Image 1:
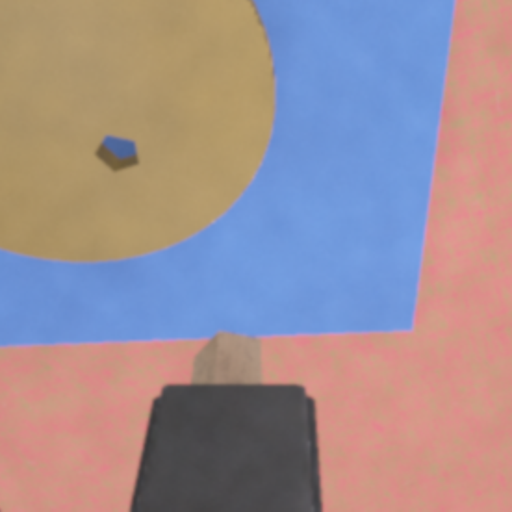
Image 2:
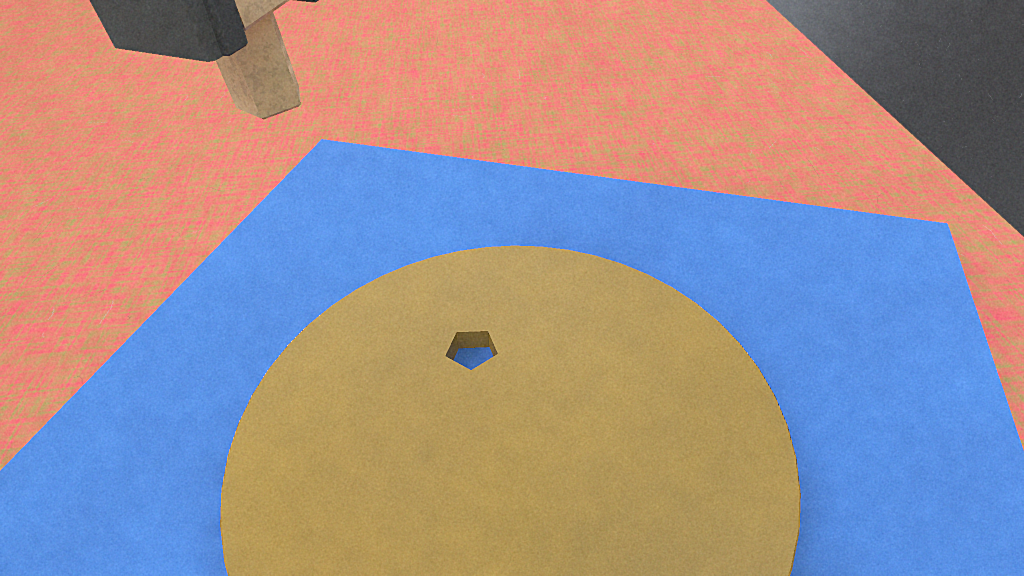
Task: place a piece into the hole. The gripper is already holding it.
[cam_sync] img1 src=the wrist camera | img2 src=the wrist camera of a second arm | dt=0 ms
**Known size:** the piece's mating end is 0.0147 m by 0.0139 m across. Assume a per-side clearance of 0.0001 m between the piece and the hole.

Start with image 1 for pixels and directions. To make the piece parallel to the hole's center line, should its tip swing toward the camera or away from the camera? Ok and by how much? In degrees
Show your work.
Tip at (231, 351)
10 mm back along its center line: (229, 400)
If it were straight, that would be at (228, 401)
The difference has a component of 1.4 px toward the camera
At about 3.37 px/mm, that's 1.4 / 3.37 = 0.4 mm
Its back end leans asin(0.4 / 10) = 2° that way, so its tip points away from the camera
Final answer: toward, 2°
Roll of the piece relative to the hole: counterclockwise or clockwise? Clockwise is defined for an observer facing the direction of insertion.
clockwise
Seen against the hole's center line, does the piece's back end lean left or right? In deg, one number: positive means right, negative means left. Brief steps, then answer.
Tip at (231, 351)
10 mm back along its center line: (229, 400)
If it were straight, that would be at (228, 401)
The difference has a component of 1.0 px right
At about 5.17 px/mm, that's 1.0 / 5.17 = 0.2 mm
Its back end leans asin(0.2 / 10) = 1° that way, so its tip points left
Final answer: 1
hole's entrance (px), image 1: (117, 153)
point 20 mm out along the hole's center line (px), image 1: (99, 193)
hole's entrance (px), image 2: (471, 348)
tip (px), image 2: (272, 103)
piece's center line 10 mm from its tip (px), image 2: (256, 60)
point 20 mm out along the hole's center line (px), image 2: (465, 299)
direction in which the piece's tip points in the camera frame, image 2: [0.07, 0.70, 0.71]
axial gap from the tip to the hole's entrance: 68.9 mm
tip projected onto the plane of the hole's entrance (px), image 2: (343, 314)
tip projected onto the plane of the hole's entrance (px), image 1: (245, 155)
